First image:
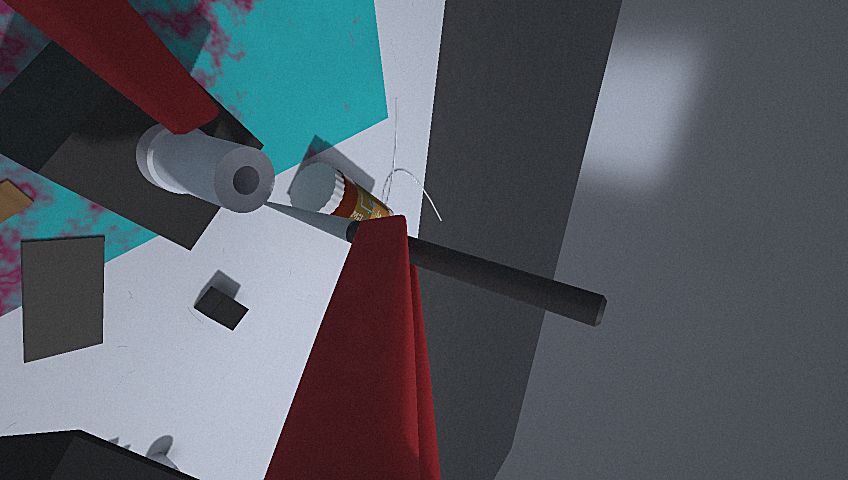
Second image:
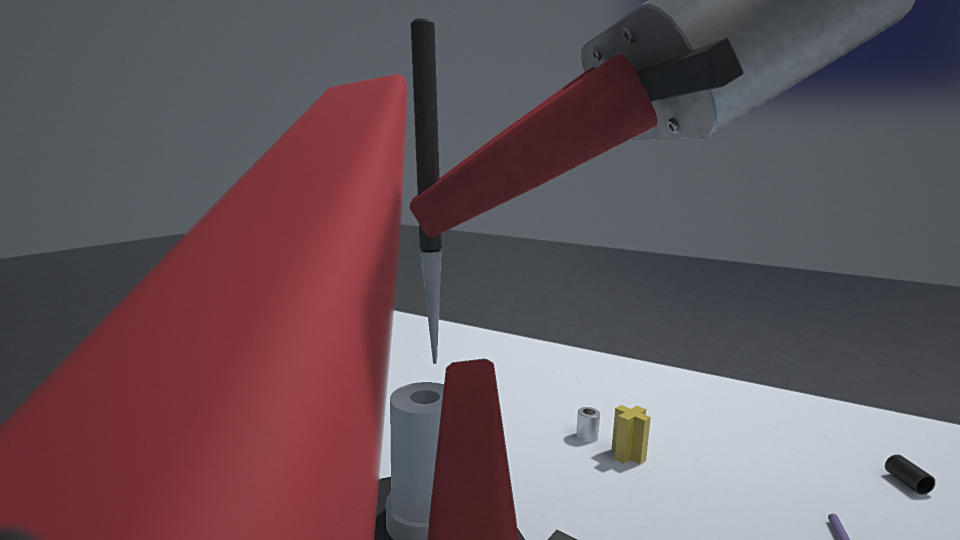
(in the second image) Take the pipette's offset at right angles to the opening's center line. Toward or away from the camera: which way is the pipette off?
Away from the camera
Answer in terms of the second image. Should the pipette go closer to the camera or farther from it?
Closer
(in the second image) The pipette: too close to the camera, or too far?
Too far
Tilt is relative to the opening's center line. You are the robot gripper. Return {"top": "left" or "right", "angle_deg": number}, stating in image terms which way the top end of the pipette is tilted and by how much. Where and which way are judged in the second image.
{"top": "left", "angle_deg": 2.4}
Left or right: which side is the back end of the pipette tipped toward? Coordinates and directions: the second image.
Left
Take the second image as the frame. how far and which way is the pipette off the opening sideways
3.5 mm right
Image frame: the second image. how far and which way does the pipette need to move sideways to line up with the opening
3.5 mm left
